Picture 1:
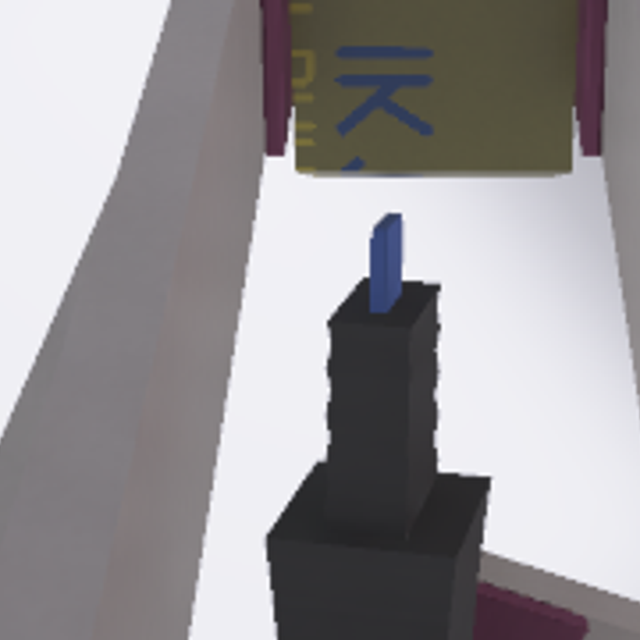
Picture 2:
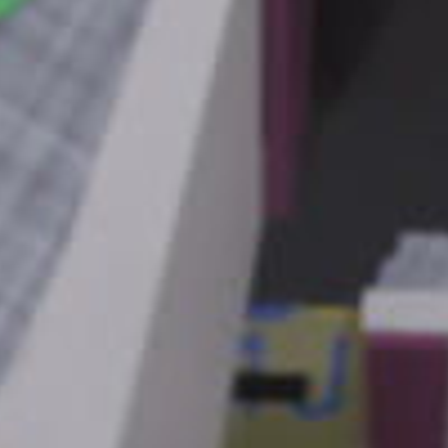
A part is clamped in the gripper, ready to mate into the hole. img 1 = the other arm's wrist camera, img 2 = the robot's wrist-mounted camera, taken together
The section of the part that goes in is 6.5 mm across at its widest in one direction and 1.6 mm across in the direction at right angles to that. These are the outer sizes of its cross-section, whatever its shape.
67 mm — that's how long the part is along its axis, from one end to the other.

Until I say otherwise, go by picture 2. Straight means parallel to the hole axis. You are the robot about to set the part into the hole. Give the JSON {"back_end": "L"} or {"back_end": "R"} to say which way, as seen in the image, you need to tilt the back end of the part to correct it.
{"back_end": "L"}

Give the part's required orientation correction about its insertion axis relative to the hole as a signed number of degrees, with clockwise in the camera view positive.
12.0°

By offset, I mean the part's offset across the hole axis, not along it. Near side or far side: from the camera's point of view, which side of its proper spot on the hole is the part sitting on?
Far side

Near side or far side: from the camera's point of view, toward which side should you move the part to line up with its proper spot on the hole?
Near side
